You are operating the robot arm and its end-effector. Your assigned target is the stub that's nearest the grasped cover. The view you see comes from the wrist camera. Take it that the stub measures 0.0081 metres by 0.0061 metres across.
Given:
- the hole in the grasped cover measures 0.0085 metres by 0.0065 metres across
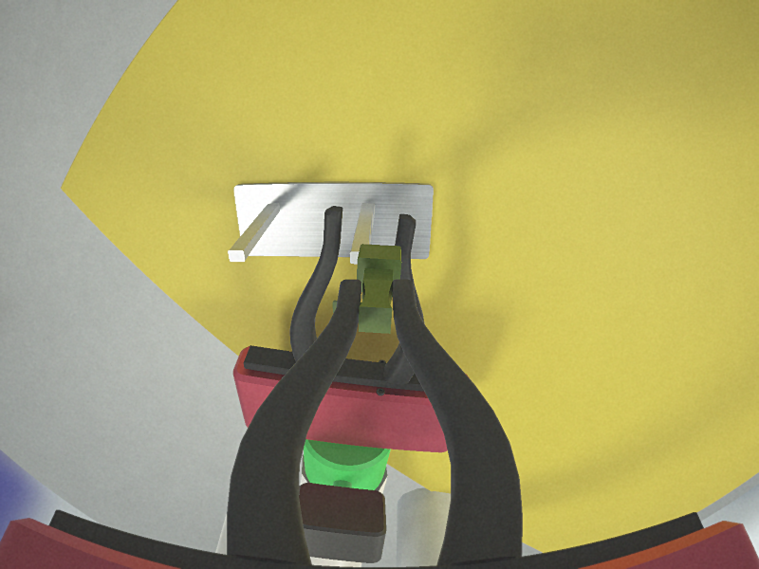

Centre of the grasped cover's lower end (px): [379, 261]
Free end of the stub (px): [358, 258]
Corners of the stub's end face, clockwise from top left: [349, 251], [367, 252], [367, 264], [350, 263]
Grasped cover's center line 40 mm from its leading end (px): [375, 309]
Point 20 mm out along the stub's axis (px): [354, 280]
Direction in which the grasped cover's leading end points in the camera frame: [0.03, -0.46, 0.89]
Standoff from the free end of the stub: 8.0 mm
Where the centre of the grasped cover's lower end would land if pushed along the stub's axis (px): [380, 252]
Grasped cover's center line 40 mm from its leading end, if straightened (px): [375, 315]
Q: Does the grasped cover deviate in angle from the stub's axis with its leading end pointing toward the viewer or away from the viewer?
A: Away
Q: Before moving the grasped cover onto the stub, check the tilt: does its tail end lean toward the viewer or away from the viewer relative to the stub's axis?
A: Toward
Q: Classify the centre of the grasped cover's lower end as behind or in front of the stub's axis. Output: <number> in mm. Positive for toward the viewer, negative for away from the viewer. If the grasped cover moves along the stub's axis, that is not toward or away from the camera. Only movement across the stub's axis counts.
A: +4.0
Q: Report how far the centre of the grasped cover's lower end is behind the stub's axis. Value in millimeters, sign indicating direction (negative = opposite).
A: -4.0
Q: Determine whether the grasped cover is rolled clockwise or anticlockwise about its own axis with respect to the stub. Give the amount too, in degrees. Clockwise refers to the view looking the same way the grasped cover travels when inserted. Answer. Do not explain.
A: Clockwise, 2°
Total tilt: 3°
